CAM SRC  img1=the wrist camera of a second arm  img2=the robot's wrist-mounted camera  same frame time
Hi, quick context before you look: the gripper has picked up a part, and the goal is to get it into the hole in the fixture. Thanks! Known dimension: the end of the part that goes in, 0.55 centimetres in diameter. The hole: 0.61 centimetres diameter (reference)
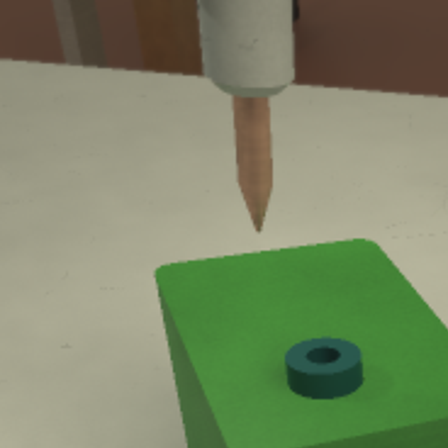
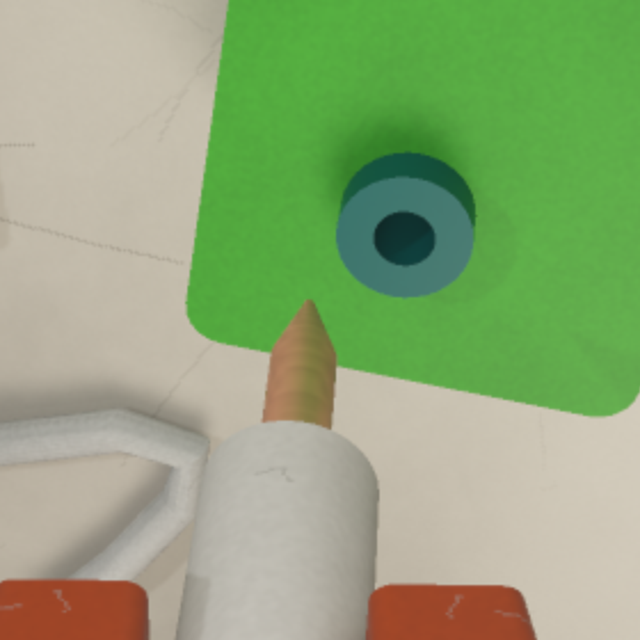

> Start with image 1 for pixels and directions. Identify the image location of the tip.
(258, 231)
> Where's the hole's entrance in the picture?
(323, 355)
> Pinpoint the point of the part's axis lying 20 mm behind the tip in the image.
(251, 108)
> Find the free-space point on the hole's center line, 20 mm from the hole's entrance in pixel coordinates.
(313, 249)
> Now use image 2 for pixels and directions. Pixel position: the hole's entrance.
(404, 239)
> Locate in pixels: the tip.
(309, 303)
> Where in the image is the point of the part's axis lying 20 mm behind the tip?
(294, 449)
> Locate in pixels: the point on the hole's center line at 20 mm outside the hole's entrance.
(389, 352)
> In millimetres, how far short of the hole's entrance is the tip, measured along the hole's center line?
22.3 mm
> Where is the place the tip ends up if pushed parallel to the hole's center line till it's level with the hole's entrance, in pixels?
(335, 180)
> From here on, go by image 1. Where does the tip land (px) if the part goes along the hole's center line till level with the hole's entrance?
(273, 350)
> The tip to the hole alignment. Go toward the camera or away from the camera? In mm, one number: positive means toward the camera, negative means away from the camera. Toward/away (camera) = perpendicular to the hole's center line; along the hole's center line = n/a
3.1
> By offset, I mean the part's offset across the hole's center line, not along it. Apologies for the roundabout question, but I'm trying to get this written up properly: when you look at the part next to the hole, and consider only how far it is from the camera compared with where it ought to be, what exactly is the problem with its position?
It's too far from the camera
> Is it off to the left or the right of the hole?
left
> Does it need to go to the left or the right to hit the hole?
right
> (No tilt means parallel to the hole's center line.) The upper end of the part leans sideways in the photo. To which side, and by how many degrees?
Right, 3.5°
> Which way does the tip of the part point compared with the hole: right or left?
Left
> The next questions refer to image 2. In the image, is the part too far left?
Yes
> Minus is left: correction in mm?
7.5 mm
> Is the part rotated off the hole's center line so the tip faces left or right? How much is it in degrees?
3.2 degrees left
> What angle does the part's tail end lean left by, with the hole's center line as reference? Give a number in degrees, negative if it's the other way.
-3.2
